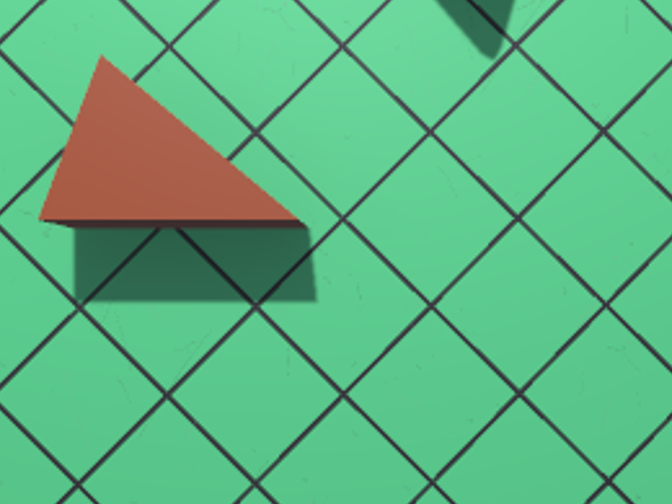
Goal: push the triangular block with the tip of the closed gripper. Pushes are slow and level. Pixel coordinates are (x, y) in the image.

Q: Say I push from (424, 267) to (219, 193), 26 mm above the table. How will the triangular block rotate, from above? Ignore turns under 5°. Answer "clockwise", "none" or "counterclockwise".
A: none
